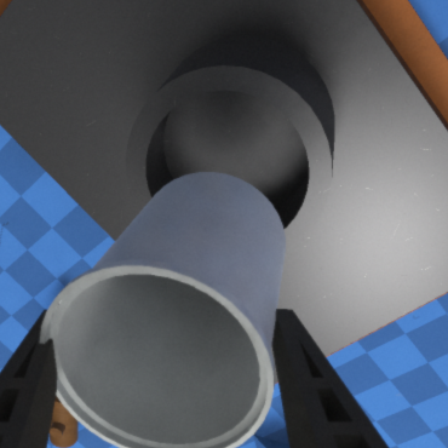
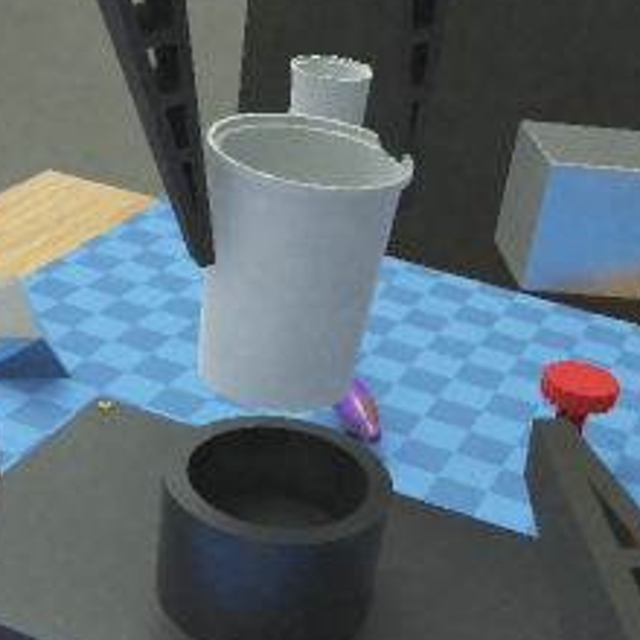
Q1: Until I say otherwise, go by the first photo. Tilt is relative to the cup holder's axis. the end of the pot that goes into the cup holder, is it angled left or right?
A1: right
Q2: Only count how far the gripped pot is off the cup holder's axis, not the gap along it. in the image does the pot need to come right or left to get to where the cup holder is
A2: left
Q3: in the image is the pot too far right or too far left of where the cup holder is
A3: too far right
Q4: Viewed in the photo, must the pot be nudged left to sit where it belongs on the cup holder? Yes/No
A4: Yes
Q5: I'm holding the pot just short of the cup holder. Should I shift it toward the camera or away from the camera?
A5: I should shift it toward the camera.
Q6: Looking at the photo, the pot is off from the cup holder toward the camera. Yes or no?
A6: No
